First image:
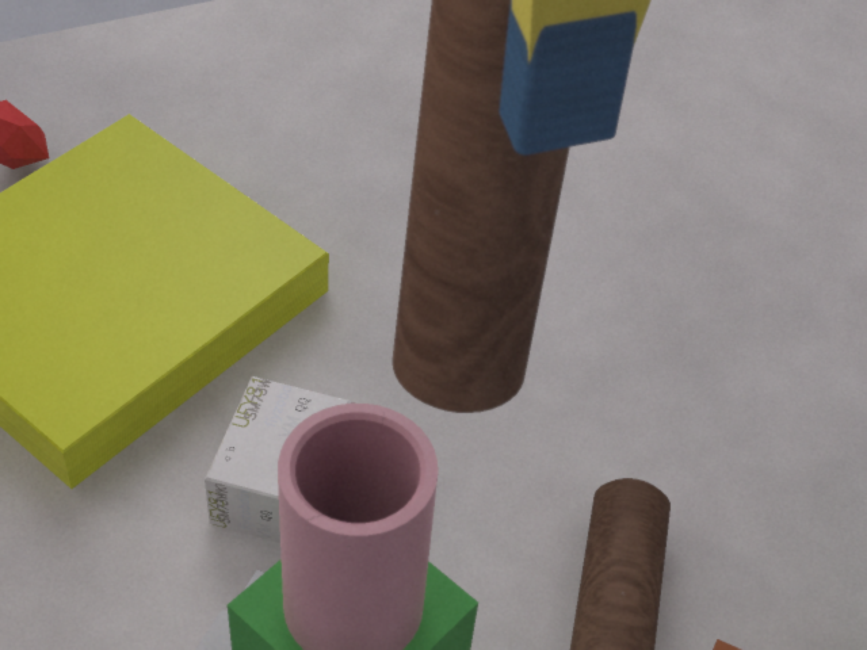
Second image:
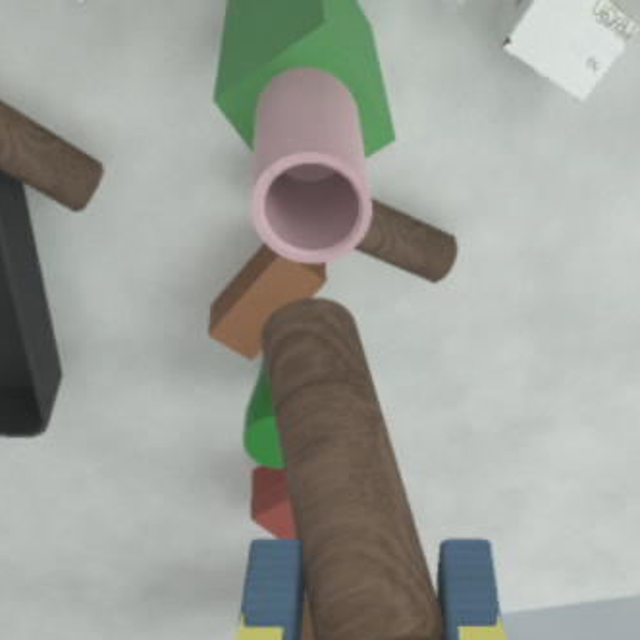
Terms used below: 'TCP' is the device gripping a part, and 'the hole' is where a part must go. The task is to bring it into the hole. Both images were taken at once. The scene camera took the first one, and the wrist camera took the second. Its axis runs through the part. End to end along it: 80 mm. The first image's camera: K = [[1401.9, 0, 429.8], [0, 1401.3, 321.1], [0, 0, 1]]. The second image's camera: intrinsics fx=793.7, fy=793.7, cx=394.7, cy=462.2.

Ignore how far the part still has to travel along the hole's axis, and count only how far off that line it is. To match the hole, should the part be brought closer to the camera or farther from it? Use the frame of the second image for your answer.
Closer
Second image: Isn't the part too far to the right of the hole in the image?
No
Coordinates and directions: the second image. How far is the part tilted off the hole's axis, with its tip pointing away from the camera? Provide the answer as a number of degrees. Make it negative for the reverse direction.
-4
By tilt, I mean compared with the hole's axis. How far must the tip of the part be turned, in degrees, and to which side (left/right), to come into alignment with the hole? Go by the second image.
8 degrees, right
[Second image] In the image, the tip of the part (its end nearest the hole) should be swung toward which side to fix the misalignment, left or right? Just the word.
right
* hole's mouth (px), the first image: (358, 466)
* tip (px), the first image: (457, 374)
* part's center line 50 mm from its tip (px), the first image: (497, 110)
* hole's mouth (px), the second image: (311, 210)
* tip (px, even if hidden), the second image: (307, 329)
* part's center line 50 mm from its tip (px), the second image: (350, 510)
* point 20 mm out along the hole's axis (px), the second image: (314, 259)
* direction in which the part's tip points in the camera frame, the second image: [-0.22, -0.77, 0.60]
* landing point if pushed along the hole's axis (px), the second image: (305, 269)
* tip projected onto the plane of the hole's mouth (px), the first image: (447, 460)
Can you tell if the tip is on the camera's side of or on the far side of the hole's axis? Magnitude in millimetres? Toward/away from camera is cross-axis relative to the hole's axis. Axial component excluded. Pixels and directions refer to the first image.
far side, 2.7 mm
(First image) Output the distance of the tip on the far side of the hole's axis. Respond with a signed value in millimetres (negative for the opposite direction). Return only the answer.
+2.7
